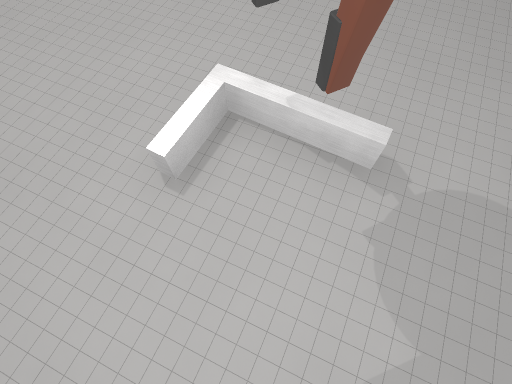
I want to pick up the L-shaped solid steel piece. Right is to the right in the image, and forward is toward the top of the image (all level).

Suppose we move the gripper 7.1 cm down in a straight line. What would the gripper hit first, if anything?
The L-shaped solid steel piece
